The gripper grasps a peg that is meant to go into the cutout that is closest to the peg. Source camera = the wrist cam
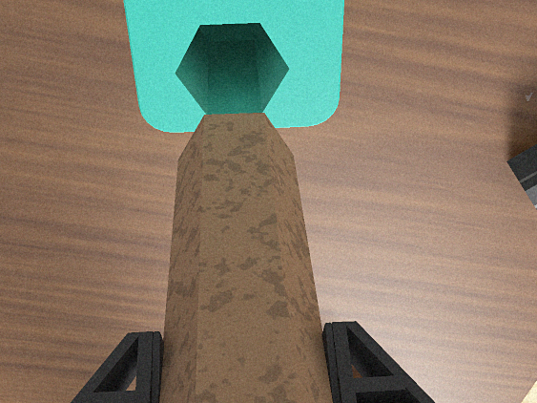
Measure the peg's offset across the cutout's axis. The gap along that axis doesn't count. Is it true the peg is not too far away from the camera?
No
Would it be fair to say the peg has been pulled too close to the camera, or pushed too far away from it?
pushed
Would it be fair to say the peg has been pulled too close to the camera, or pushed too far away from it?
pushed
